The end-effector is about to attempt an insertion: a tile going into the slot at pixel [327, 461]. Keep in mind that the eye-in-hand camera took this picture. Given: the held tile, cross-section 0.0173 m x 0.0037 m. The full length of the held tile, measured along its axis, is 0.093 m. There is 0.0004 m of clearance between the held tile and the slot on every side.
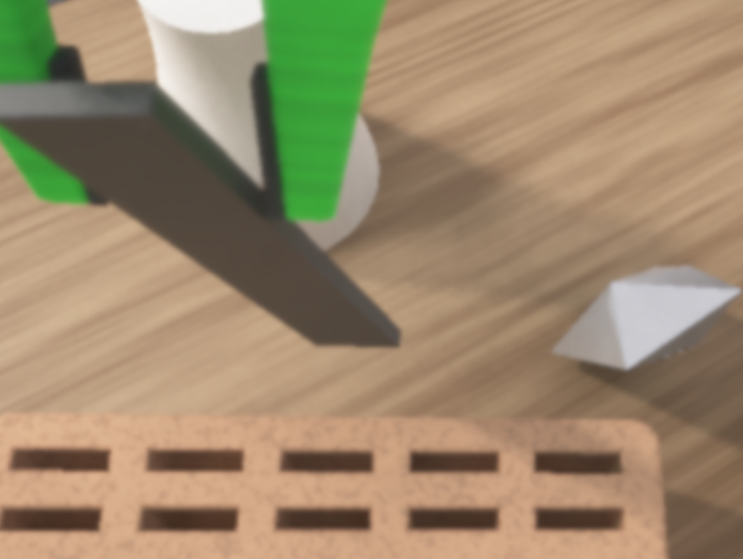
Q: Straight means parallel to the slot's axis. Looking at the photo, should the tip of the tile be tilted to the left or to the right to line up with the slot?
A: To the left.
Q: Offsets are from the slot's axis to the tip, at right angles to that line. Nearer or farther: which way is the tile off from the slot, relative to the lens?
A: Farther
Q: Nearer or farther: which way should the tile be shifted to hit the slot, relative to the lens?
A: Nearer
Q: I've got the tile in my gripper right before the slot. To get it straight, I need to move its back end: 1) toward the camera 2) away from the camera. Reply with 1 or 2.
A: 2
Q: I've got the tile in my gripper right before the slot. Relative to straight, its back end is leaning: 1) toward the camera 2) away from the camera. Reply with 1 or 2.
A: 1
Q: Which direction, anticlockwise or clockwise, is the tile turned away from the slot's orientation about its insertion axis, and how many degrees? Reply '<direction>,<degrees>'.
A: clockwise,3
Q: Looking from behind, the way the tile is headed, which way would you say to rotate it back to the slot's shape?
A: Counterclockwise.
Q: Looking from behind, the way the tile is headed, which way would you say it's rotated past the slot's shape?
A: Clockwise.
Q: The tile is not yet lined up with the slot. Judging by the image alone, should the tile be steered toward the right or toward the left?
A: Toward the left
